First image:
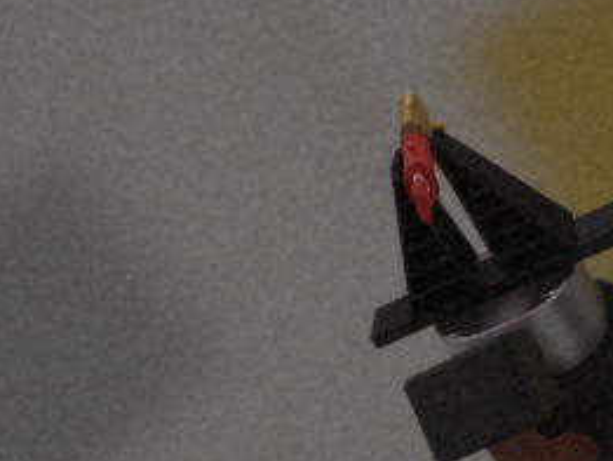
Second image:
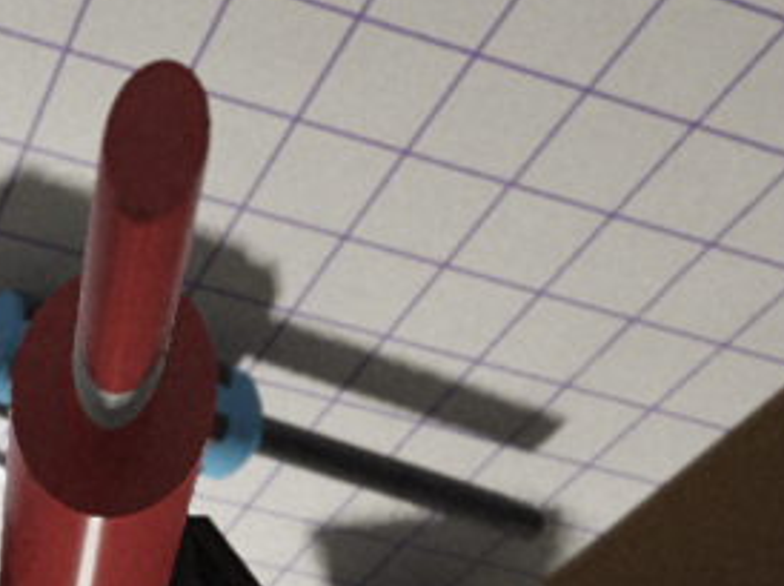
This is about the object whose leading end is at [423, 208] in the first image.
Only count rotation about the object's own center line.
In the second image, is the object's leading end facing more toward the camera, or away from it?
Toward
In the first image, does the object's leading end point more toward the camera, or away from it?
Toward
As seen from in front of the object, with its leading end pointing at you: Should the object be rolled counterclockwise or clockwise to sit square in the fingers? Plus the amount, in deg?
Counterclockwise, 13 deg
